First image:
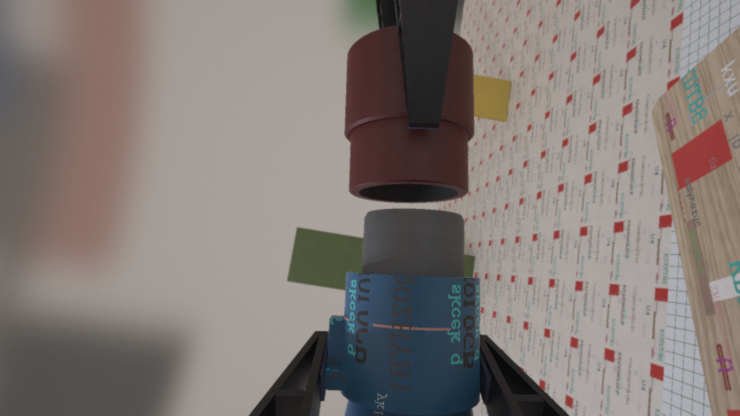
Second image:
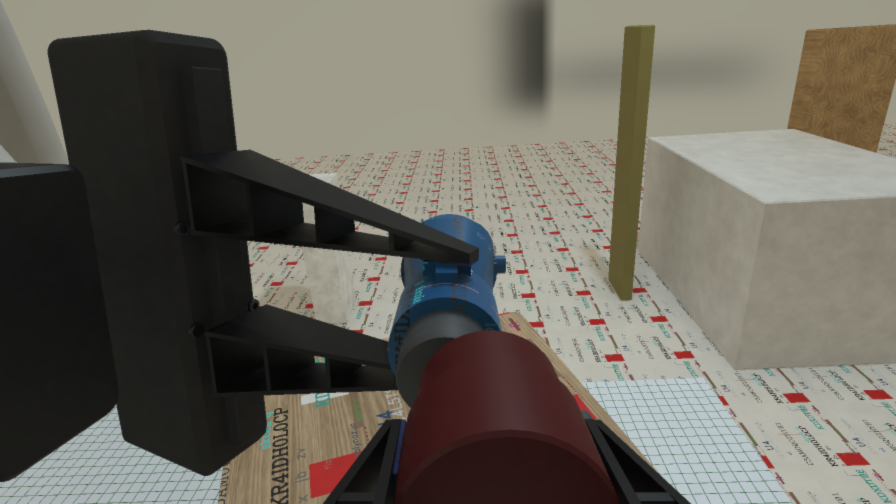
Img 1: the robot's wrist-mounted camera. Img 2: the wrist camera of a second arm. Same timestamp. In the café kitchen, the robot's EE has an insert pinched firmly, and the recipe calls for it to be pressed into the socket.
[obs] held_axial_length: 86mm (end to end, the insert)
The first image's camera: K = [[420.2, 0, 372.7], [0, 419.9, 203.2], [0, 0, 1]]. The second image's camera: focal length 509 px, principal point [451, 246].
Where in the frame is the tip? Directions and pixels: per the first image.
[414, 215]

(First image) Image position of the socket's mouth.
[408, 194]

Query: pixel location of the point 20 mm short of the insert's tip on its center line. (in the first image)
[411, 312]

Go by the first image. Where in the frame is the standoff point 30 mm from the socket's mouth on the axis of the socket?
[406, 325]

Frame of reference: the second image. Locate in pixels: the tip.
[445, 380]

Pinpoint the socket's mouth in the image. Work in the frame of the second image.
[488, 394]

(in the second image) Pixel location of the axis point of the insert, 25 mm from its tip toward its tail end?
[446, 328]

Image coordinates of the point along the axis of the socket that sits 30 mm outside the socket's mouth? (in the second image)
[480, 330]

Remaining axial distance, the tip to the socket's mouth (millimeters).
6 mm

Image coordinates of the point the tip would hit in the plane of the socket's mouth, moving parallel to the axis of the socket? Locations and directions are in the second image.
[444, 396]

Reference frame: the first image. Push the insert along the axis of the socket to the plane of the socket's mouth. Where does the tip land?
[414, 186]

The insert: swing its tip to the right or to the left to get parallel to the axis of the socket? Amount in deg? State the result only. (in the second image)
0°

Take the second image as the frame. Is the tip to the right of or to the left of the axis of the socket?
Left

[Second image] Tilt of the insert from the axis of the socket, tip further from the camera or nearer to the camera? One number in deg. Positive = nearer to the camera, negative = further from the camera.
-1

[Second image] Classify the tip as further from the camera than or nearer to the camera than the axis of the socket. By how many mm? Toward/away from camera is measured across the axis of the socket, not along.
0 mm
